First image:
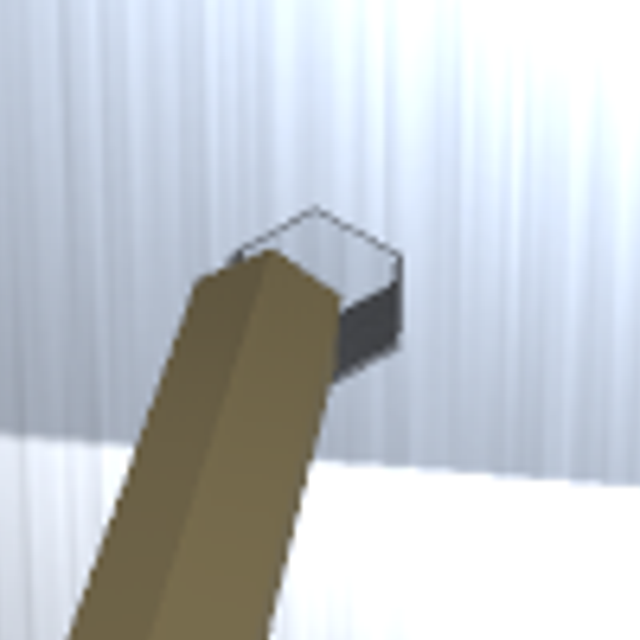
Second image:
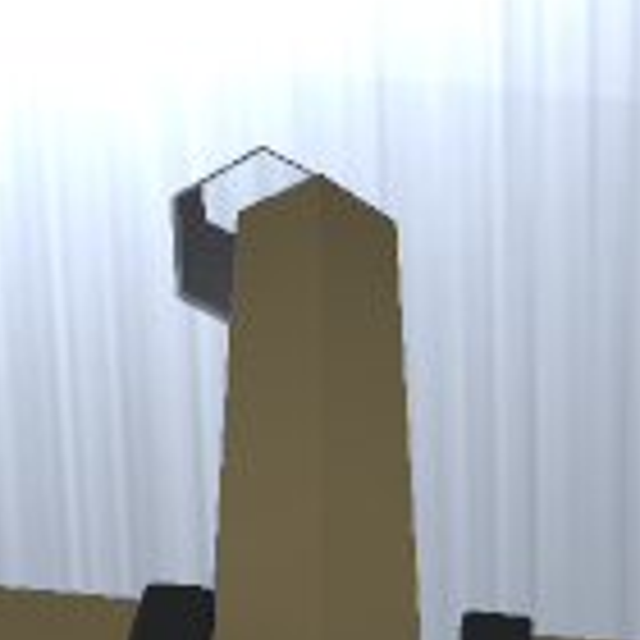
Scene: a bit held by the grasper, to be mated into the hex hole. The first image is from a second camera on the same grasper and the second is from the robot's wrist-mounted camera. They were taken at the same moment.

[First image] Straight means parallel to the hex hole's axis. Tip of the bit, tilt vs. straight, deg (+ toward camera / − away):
3°

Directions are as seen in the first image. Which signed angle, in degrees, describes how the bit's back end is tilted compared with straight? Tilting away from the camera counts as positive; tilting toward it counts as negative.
+3°

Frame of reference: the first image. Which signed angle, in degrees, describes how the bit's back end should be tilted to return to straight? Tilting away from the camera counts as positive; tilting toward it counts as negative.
-3°

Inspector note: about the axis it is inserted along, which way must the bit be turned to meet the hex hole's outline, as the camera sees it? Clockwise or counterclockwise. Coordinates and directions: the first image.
counterclockwise

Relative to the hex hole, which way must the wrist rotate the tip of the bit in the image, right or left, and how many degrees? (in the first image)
Left, 4 degrees

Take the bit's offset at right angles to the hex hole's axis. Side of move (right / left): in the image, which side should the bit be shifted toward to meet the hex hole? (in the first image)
Right

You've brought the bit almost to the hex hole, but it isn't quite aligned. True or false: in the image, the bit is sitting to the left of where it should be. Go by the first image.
True
